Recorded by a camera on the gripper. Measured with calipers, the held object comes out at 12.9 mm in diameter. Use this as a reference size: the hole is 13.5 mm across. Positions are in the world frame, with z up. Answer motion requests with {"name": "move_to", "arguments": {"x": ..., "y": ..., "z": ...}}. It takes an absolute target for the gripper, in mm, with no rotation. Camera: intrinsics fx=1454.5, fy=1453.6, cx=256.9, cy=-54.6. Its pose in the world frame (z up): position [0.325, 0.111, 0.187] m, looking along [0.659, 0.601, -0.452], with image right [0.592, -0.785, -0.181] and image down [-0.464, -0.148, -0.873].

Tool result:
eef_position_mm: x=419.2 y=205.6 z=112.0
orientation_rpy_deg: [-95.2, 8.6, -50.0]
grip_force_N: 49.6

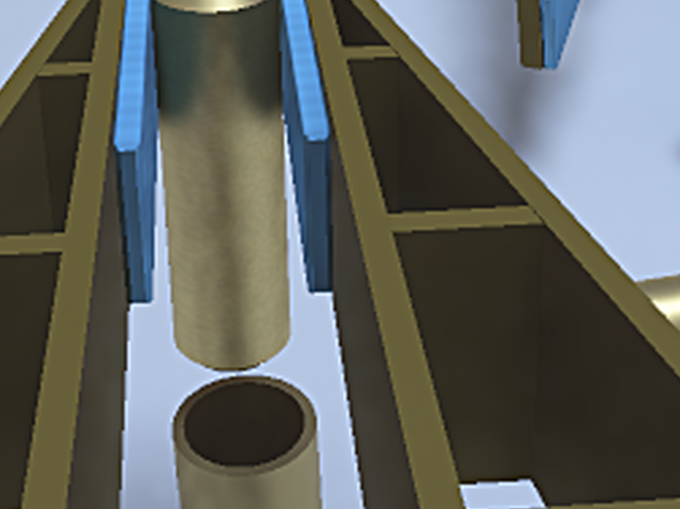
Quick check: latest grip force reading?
49.6 N

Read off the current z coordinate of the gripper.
112.0

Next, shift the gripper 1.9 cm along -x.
{"name": "move_to", "arguments": {"x": 400.2, "y": 205.6, "z": 112.0}}
